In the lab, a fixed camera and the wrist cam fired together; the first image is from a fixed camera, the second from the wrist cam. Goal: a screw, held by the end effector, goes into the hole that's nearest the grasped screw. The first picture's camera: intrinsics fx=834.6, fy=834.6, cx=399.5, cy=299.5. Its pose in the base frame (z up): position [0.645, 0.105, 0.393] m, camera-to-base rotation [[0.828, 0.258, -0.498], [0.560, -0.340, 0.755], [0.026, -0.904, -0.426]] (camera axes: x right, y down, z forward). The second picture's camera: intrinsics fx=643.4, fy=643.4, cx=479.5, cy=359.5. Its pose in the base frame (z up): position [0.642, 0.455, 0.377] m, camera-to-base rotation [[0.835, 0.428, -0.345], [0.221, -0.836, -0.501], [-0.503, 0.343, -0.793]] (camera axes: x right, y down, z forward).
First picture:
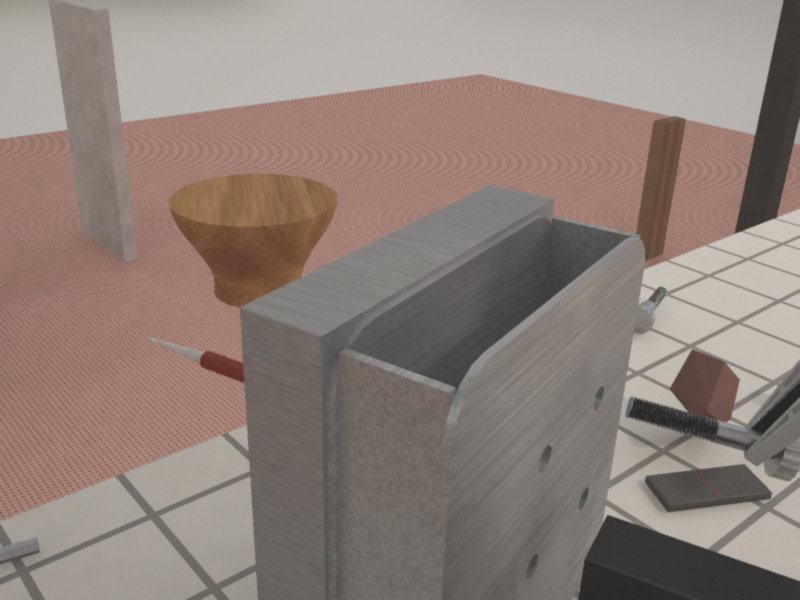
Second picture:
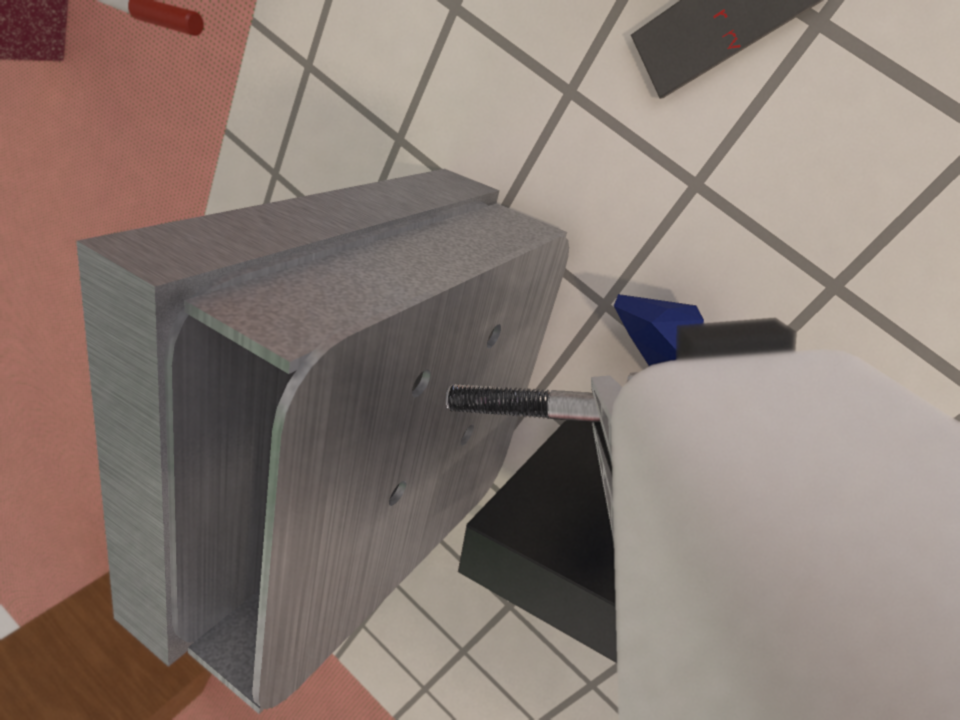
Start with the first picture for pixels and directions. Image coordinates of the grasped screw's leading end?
(628, 406)
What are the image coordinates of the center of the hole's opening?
(598, 398)
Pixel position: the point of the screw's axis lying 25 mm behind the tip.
(701, 427)
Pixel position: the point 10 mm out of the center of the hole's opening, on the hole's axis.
(626, 407)
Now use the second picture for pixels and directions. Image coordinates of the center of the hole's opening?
(421, 383)
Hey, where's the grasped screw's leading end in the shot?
(451, 397)
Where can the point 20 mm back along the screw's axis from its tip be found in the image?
(518, 402)
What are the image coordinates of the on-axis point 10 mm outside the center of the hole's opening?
(449, 398)
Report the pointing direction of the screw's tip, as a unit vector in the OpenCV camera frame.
[-0.93, -0.04, 0.36]
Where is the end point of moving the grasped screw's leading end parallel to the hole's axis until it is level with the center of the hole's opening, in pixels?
(421, 381)
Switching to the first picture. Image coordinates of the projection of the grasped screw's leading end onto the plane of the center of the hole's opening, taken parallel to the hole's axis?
(599, 397)
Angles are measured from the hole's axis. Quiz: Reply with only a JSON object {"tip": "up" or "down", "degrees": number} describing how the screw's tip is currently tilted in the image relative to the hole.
{"tip": "down", "degrees": 2.7}
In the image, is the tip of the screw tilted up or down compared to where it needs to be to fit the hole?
down
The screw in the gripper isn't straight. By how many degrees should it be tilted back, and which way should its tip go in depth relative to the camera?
22.8°, tip away from the camera
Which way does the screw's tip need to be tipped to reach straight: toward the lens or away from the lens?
Away from the lens, by 22.8°.
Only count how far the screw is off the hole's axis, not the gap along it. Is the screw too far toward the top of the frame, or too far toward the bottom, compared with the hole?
Too far toward the top
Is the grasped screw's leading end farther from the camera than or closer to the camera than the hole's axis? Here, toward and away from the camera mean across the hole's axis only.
Farther
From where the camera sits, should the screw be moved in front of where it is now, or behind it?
in front
